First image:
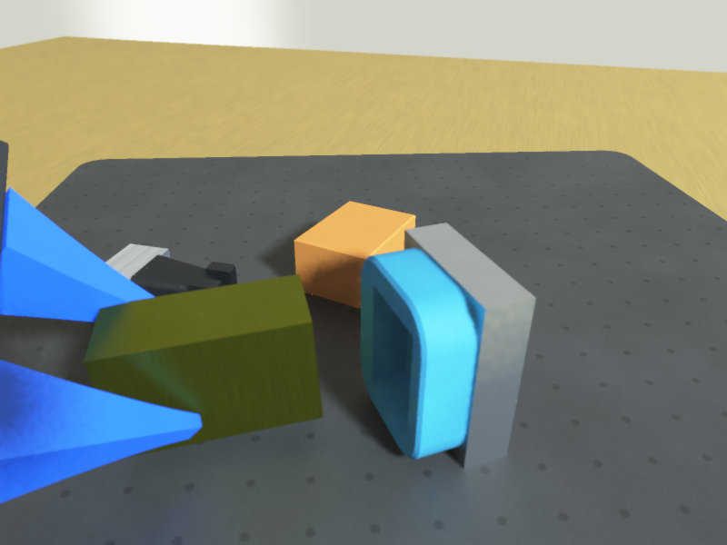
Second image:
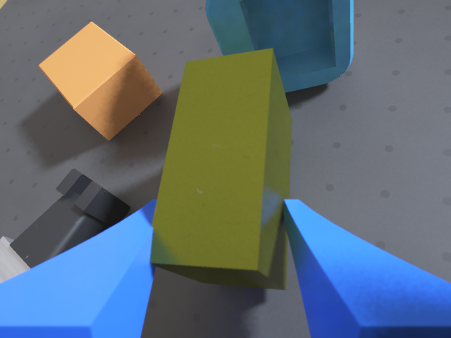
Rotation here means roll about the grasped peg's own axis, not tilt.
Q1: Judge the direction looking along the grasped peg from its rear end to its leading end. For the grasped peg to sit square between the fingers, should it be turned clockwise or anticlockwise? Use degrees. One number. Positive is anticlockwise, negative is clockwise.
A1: -19
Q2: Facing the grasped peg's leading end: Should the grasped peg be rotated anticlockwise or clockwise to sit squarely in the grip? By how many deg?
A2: Anticlockwise, 19°
